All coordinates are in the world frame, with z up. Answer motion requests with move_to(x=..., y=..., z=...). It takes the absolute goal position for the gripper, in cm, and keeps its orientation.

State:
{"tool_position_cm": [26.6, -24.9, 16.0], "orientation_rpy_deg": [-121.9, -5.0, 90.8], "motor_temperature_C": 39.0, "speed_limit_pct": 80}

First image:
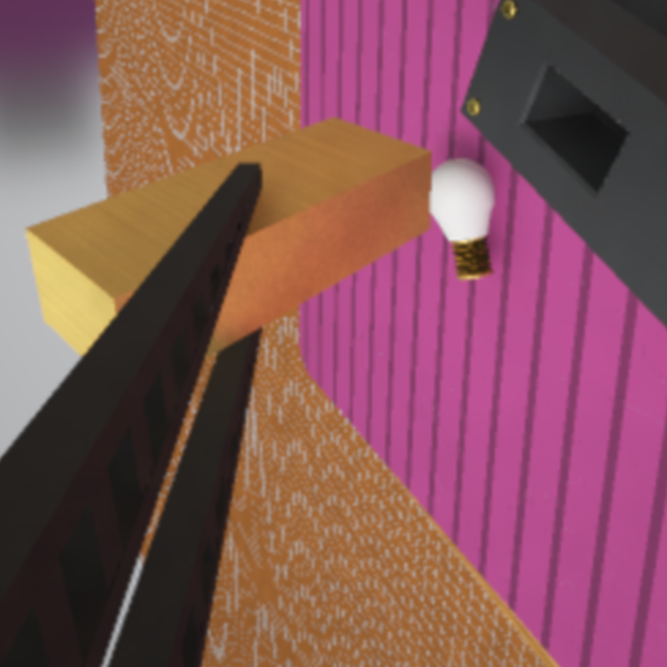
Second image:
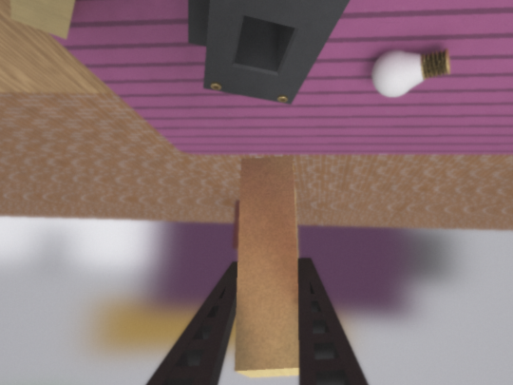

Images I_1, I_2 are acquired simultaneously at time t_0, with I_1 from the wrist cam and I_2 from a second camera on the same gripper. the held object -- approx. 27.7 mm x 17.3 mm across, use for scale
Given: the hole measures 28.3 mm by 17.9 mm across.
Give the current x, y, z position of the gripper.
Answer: [26.6, -24.9, 16.0]
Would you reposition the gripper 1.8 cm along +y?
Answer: move_to(x=26.6, y=-23.1, z=16.0)
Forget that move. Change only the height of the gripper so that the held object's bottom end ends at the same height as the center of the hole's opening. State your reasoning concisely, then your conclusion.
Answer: Now at [26.6, -24.9, 16.0]
Move by [0.0, 0.0, -5.0]
x: 26.6 + 0.0 = 26.6
y: -24.9 + 0.0 = -24.9
z: 16.0 - 5.0 = 11.0
=> move_to(x=26.6, y=-24.9, z=11.0)
